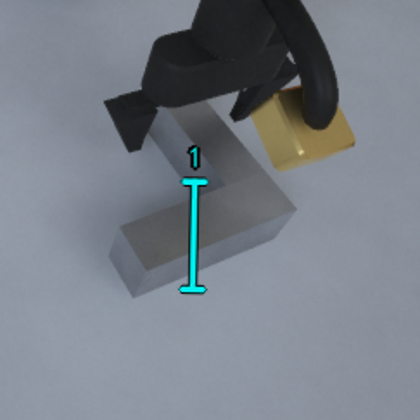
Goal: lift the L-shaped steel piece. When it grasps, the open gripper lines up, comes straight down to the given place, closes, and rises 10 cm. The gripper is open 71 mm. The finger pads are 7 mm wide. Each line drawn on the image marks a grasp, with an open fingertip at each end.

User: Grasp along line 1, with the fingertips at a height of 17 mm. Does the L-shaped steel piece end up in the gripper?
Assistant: No.
